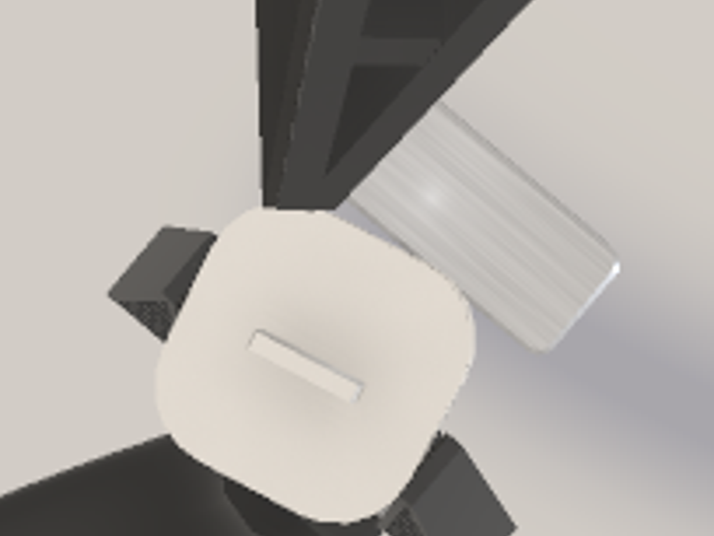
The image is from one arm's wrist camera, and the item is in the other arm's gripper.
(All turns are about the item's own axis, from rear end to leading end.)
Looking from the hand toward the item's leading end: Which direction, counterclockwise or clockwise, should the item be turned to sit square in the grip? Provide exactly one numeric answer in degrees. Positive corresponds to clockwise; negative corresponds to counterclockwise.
-12
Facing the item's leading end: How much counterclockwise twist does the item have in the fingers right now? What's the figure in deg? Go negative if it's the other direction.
12
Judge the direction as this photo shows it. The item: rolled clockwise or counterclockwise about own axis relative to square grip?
counterclockwise
